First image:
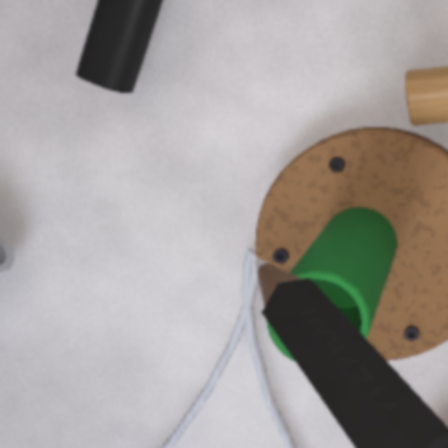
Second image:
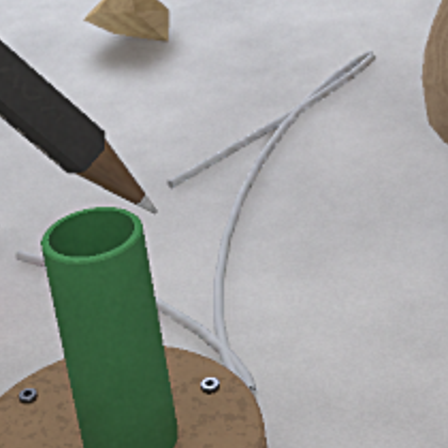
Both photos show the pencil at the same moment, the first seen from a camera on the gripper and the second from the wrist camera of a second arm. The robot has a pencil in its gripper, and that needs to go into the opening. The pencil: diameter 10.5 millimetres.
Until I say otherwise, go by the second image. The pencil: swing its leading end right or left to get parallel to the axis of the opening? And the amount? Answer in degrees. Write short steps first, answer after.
Leading end at [155, 212]
30 mm back along its center line: [47, 119]
If it were straight, that would be at [131, 71]
The difference has a component of 91.2 px left
At about 5.45 px/mm, that's 91.2 / 5.45 = 16.7 mm
Its rear end leans asin(16.7 / 30) = 34° that way, so its leading end points right
=> 34° left

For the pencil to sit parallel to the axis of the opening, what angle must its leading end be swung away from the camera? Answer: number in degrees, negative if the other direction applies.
-6

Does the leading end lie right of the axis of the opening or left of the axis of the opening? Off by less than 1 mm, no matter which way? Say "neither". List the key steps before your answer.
Leading end at [155, 212], opening at [91, 232]
Gap along the axis ≈ 8.7 mm
Pushed straight in, it lands at [162, 250]
Its miss has a component of 66.2 px right
Scale that way ≈ 4.98 px/mm
Offset = 66.2 / 4.98 = 13.3 mm
=> Right

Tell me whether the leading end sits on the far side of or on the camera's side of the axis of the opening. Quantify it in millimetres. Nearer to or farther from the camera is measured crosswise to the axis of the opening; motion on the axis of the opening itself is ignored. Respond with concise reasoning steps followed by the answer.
The second image: leading end at [155, 212], opening at [91, 232]
The first image: leading end at [257, 261], opening at [317, 321]
Let g be the gap along the axis, d the offset away from the second image's camera, and s the offset to the right in the second image
s ≈ 13.3 mm
In the second image it looks 1.3 mm out along the axis: 0.86 g + 0.5 d - 0.02 s = 1.3
In the first image it looks -4.7 mm out along the axis: 0.46 g + 0.88 d + 0.14 s = -4.7
Solving: g = 8.8 mm, d = -12.1 mm
=> 12.1 mm to the camera's side
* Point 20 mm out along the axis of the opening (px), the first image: [291, 370]
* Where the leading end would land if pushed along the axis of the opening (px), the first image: [271, 246]

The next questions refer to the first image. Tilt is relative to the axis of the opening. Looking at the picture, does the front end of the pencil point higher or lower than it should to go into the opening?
higher

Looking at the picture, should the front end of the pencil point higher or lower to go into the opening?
lower

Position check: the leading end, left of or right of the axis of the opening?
Left

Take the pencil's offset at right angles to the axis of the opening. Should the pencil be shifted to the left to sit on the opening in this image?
No
